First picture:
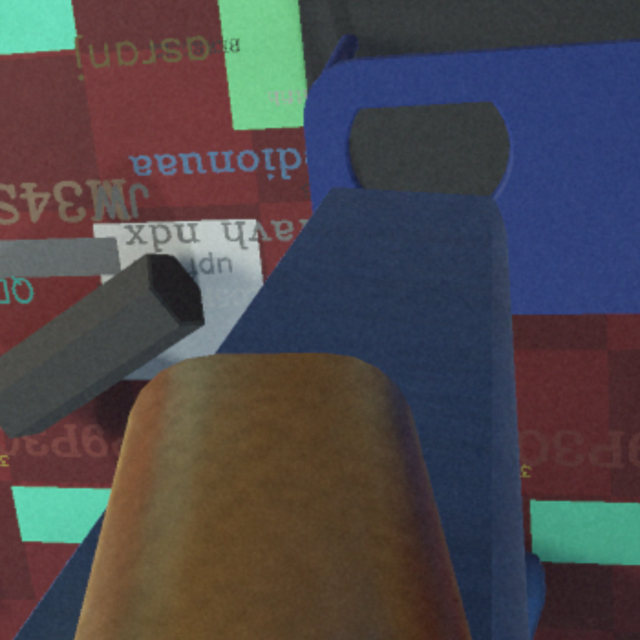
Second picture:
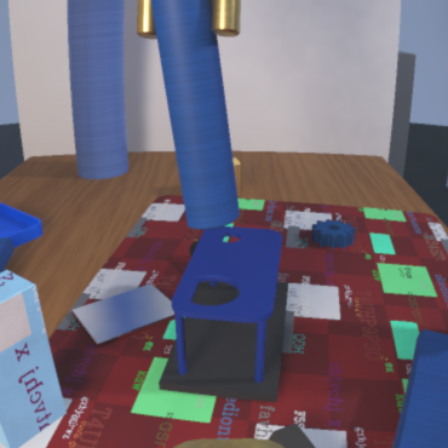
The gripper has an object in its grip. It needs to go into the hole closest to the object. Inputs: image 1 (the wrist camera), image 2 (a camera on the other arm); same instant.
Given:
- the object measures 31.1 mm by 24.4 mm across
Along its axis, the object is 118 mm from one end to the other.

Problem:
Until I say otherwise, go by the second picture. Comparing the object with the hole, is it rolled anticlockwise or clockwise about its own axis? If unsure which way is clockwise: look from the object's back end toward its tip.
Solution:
clockwise
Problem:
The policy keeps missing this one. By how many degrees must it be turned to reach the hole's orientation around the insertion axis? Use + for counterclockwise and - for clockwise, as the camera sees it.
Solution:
5.2°
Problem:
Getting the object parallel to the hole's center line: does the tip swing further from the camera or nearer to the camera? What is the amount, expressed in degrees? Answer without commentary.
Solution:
nearer, 0.5°
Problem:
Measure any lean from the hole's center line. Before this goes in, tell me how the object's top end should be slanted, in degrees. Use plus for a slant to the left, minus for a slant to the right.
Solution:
-7.0°
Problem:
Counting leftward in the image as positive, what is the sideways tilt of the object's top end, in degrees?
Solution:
7.0°
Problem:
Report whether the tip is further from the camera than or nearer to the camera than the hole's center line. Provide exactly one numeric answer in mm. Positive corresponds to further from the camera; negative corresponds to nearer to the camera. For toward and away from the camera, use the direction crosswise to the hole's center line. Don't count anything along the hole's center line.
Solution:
-2
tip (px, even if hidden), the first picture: [409, 242]
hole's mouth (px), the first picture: [427, 152]
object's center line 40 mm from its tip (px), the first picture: [383, 332]
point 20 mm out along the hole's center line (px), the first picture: [425, 184]
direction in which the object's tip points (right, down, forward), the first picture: [0.23, -0.15, 0.96]
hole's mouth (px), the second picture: [211, 289]
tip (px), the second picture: [211, 218]
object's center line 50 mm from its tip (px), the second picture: [197, 127]
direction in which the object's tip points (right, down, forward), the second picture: [0.13, 0.85, 0.51]
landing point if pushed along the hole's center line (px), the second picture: [212, 291]
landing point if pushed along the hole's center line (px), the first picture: [418, 156]
